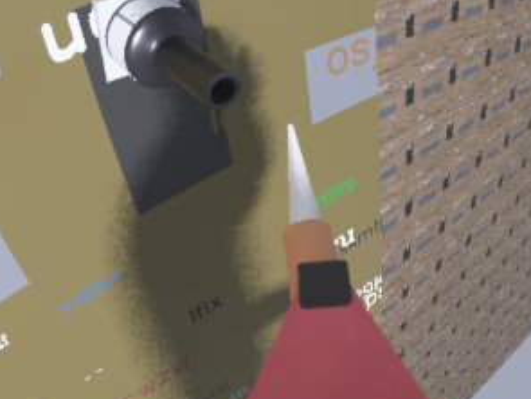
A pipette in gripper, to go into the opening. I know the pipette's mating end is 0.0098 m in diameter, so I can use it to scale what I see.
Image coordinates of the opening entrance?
(223, 91)

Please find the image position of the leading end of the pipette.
(290, 126)

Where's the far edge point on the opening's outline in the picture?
(232, 97)

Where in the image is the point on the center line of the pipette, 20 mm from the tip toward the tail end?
(297, 174)

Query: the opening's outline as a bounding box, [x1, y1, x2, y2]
[210, 77, 235, 104]

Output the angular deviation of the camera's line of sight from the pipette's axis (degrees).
49

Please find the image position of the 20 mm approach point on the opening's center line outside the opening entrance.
(254, 114)

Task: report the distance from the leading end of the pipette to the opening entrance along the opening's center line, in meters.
0.033

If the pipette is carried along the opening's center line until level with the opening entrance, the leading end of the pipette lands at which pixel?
(234, 86)

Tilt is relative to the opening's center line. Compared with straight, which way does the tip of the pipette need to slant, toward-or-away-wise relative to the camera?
Toward the camera

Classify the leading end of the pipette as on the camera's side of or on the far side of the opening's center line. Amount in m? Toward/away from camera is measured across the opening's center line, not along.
0.003 m to the far side

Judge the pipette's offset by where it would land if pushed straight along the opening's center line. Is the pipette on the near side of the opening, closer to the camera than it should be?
No

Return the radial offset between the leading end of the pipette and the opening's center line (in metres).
0.005
